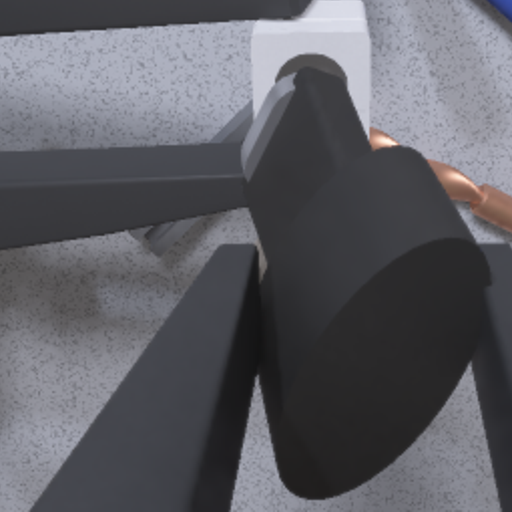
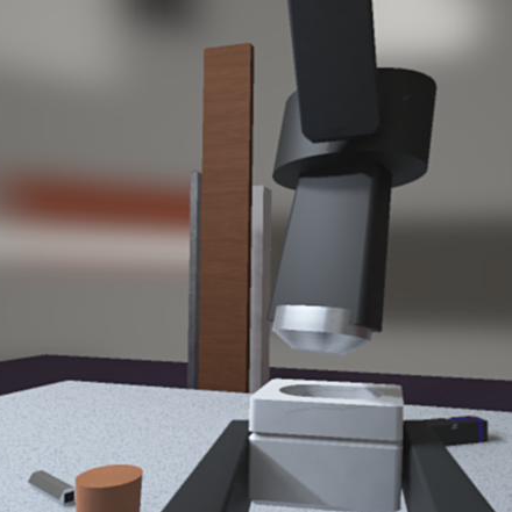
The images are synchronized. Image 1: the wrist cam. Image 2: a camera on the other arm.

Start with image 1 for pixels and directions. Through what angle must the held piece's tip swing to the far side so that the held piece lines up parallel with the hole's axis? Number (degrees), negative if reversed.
5

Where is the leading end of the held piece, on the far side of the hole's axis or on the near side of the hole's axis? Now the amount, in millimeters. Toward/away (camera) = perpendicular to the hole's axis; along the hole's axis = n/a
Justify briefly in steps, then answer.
Image 1: tip at [286, 119], hole at [311, 110]
Image 2: tip at [317, 352], hole at [330, 391]
Let g be the gap along the axis, d the offset away from image 1's camera, and s the offset to the right in image 1
s ≈ -4.9 mm
In image 1 it looks 1.7 mm out along the axis: 0.41 g + 0.91 d + 0.03 s = 1.7
In image 2 it looks 8.8 mm out along the axis: 0.98 g - 0.04 d + 0.2 s = 8.8
Solving: g = 9.9 mm, d = -2.4 mm
Final answer: 2.4 mm to the near side

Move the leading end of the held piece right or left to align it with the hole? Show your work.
Tip at [286, 119], hole at [311, 110]
Gap along the axis ≈ 9.9 mm
Pushed straight in, it lands at [288, 98]
Its miss has a component of 24.1 px left
Scale that way ≈ 4.87 px/mm
Offset = 24.1 / 4.87 = 4.9 mm
Final answer: right

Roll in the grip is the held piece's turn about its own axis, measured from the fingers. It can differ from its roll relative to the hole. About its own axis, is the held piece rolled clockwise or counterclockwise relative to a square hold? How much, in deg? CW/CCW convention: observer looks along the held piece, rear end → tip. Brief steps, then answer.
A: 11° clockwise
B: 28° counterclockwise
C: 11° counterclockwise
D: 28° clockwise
Across its tip, its midline runs from [269, 113] to [303, 124]
Square in the fingers, that would run from [267, 121] to [305, 116]
So it's rolled about 28° clockwise
Final answer: D

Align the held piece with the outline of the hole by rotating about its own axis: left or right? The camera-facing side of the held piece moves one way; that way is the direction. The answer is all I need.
left

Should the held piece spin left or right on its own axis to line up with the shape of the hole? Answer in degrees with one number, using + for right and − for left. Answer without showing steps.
-27

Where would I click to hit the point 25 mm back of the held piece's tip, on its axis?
[313, 192]

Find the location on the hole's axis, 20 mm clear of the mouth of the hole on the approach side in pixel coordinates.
[310, 155]

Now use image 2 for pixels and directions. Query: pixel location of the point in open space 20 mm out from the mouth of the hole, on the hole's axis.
[333, 308]

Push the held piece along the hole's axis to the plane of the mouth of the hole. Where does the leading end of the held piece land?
[316, 394]

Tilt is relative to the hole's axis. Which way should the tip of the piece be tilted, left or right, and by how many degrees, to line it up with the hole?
Right, 7 degrees

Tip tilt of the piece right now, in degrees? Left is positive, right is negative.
+7°
